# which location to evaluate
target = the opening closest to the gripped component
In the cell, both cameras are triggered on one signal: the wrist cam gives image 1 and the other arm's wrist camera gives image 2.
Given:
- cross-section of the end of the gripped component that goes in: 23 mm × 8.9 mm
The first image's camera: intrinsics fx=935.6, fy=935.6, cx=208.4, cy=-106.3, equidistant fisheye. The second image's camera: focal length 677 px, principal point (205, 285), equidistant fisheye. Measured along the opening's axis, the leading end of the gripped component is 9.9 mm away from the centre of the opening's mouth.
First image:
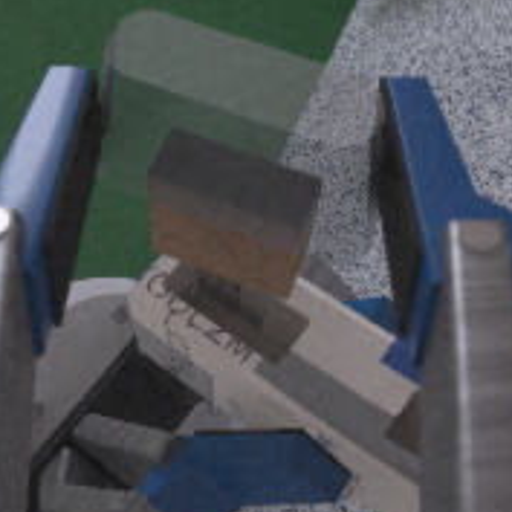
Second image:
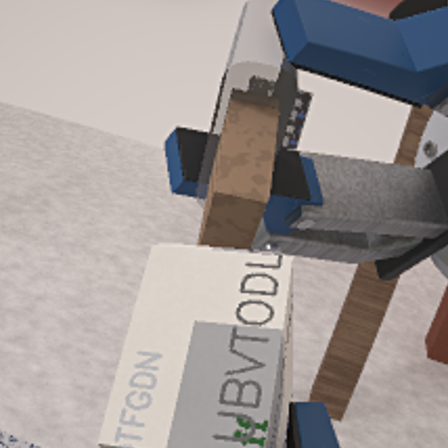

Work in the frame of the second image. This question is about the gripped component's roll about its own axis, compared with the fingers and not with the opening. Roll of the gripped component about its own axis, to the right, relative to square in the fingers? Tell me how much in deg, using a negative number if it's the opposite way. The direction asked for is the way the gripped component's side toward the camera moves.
-20

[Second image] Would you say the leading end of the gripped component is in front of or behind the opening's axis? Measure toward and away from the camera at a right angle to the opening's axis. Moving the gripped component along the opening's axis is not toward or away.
In front

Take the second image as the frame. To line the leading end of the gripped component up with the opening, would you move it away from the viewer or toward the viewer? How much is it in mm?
3.1 mm away

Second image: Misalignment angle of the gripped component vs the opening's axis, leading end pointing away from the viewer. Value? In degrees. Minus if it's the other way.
0

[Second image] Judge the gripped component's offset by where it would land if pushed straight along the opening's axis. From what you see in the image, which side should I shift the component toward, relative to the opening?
The right

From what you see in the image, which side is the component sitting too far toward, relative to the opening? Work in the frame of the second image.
The left

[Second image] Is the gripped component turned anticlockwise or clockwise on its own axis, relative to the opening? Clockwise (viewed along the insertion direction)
Anticlockwise
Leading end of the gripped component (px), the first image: (229, 254)
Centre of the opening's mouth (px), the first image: (235, 303)
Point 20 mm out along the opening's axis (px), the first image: (237, 255)
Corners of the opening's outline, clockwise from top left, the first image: (197, 242), (312, 320), (276, 366), (159, 284)
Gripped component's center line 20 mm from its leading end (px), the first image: (234, 193)
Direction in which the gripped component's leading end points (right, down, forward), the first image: [-0.01, 0.75, 0.67]
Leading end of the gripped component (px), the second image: (227, 237)
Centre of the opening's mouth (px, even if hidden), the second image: (238, 300)
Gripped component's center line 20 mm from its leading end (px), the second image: (241, 153)
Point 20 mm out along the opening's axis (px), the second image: (255, 208)
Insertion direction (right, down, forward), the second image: [-0.18, 0.82, -0.54]
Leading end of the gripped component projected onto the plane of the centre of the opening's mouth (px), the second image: (217, 286)
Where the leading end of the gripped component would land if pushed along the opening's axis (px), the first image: (229, 278)

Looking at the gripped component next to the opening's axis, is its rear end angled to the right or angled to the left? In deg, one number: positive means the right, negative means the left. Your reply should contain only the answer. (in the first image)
+1
